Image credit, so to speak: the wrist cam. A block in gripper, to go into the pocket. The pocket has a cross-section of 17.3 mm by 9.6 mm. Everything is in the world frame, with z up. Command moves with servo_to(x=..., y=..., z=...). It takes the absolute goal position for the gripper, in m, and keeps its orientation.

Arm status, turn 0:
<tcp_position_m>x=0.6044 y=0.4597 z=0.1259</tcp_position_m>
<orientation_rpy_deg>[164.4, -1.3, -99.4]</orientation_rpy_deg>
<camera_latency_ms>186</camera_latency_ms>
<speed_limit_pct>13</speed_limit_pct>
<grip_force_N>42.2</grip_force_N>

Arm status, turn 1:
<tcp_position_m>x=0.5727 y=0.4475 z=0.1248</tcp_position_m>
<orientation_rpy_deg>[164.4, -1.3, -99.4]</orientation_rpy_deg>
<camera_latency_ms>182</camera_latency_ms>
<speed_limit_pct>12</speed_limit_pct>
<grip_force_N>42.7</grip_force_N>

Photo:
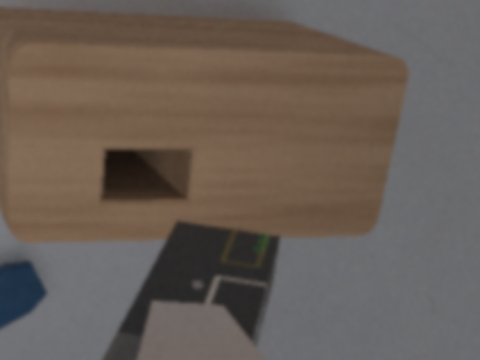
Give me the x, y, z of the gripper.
x=0.5727 y=0.4475 z=0.1248
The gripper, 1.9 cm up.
servo_to(x=0.5727, y=0.4475, z=0.1438)
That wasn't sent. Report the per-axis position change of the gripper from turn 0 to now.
x=-0.0317 y=-0.0122 z=-0.0011
